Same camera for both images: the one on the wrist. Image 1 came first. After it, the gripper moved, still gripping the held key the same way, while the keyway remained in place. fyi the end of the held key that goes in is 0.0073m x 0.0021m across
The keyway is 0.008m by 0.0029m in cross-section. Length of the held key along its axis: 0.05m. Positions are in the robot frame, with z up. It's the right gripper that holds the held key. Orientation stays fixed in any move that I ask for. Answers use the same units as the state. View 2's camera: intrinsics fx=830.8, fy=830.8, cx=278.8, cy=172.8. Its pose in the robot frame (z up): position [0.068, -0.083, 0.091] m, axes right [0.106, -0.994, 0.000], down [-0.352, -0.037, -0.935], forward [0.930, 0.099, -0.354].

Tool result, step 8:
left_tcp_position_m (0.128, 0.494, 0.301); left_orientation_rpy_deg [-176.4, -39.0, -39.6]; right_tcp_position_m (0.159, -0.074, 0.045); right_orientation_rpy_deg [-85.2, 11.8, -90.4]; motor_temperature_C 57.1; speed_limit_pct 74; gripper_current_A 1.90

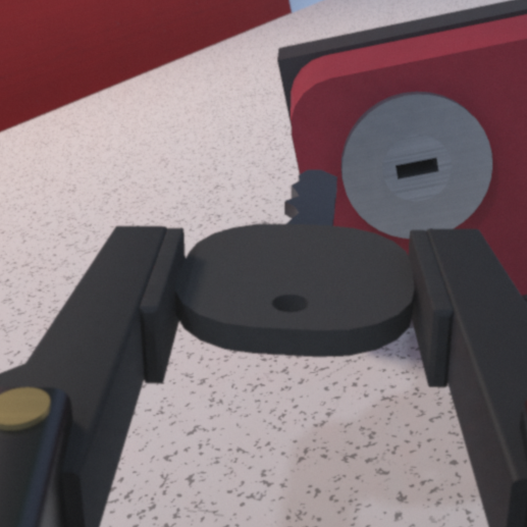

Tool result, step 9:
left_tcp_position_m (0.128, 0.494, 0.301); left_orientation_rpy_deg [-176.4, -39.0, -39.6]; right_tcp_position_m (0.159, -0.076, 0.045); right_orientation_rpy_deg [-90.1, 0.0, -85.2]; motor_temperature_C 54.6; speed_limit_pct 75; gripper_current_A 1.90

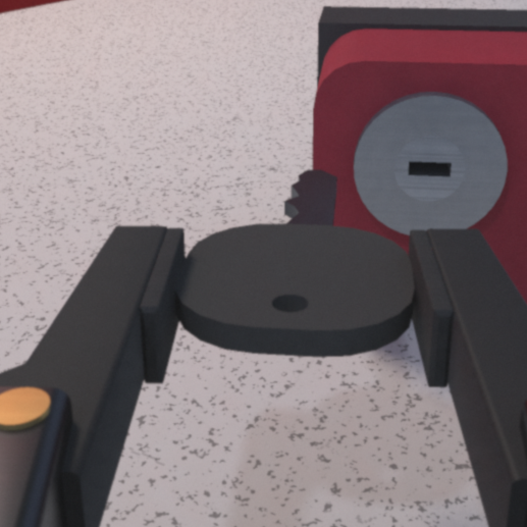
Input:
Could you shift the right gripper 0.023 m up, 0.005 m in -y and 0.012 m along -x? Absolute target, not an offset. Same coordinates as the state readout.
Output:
(0.147, -0.081, 0.068)
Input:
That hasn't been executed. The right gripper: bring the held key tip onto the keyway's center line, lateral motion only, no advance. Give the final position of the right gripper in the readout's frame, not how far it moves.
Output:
(0.159, -0.096, 0.037)
